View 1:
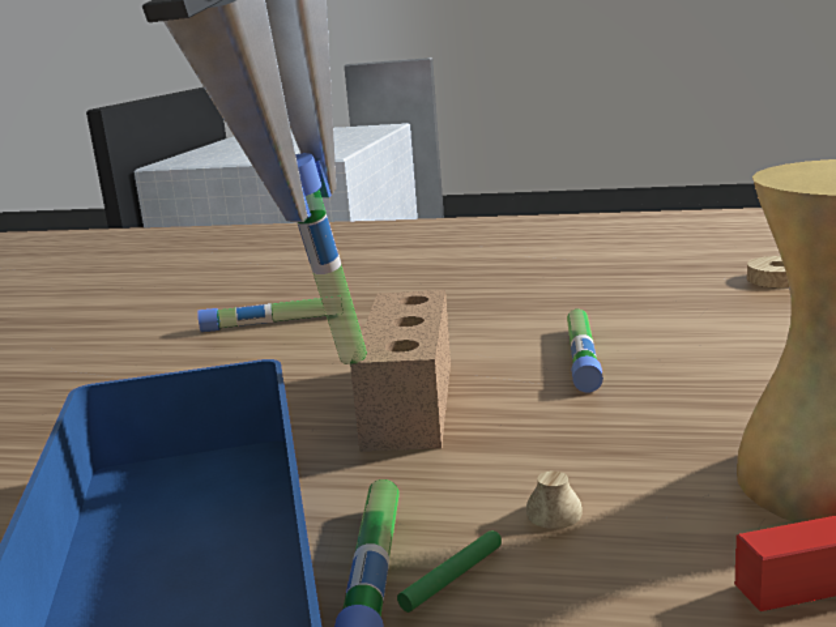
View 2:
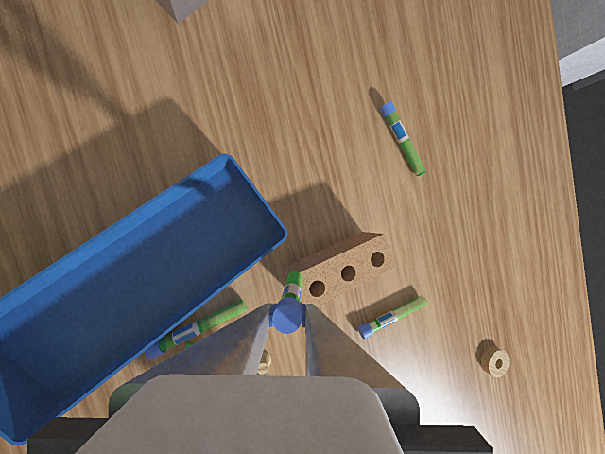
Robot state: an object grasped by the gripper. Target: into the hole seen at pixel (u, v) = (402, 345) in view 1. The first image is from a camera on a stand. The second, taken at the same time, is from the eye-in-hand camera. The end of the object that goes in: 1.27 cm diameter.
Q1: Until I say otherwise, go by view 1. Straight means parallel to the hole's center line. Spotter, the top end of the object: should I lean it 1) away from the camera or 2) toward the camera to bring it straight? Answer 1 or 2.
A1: 1
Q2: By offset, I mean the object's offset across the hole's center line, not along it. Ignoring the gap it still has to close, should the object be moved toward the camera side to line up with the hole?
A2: No
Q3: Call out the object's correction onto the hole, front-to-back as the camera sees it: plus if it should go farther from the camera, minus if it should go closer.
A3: +13 mm
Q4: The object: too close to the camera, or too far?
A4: Too close
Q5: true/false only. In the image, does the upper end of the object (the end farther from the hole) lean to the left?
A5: true
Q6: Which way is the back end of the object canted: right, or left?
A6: It's canted left.
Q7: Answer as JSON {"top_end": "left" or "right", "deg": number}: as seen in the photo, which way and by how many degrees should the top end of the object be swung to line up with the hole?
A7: {"top_end": "right", "deg": 8.6}
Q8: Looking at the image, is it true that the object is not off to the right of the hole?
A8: Yes
